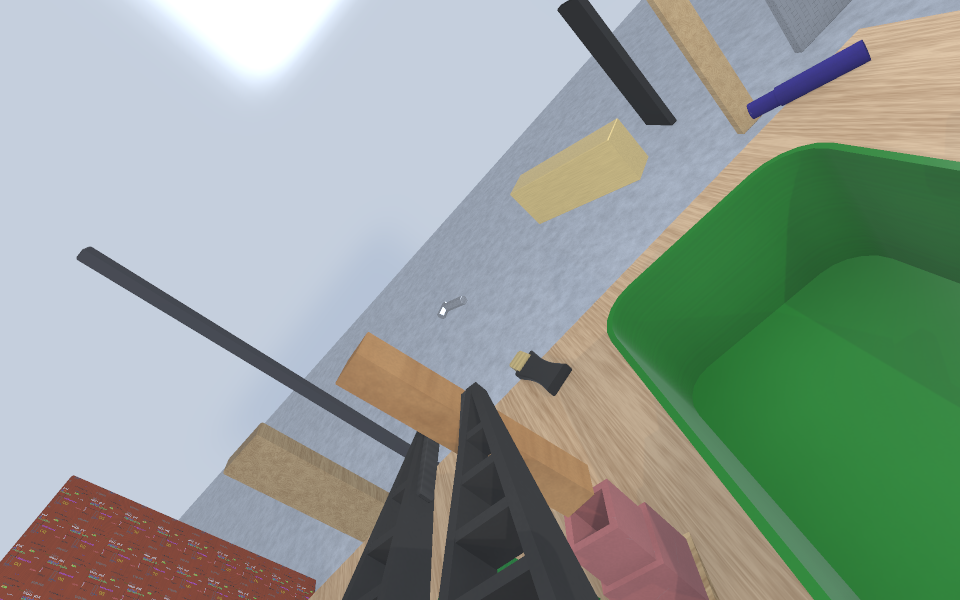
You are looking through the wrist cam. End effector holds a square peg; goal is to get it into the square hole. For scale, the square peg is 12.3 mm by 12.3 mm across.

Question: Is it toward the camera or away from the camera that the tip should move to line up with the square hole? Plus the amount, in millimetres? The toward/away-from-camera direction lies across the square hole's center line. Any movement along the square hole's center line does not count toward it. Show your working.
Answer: Tip at [578, 491], square hole at [588, 515]
Gap along the axis ≈ 9.8 mm
Pushed straight in, it lands at [598, 507]
Its miss has a component of 3.5 px toward the camera
Scale that way ≈ 2.19 px/mm
Offset = 3.5 / 2.19 = 1.6 mm
=> Away, 1.6 mm
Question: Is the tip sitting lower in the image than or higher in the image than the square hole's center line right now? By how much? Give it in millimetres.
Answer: Higher, 4.0 mm
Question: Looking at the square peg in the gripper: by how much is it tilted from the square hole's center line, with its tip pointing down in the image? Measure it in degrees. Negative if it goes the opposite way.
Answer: -9
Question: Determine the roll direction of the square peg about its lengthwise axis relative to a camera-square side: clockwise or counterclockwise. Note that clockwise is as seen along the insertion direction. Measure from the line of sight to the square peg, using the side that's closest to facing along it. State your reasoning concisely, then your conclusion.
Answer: Across its tip, its midline runs from [566, 502] to [591, 479]
Square to the camera, that would run from [570, 509] to [587, 473]
So it's rolled about 35° clockwise
=> Clockwise
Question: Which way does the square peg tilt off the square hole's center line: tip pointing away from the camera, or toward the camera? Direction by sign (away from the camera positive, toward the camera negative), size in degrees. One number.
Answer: -5
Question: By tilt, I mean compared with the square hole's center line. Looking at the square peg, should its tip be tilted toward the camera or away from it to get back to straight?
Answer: away
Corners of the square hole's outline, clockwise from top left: [569, 508], [601, 488], [609, 524], [574, 544]
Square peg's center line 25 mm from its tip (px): [515, 453]
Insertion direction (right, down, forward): [0.70, 0.66, 0.26]
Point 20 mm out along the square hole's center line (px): [547, 481]
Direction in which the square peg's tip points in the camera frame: [0.82, 0.54, 0.20]
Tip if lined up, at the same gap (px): [568, 499]
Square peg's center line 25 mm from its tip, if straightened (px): [525, 445]
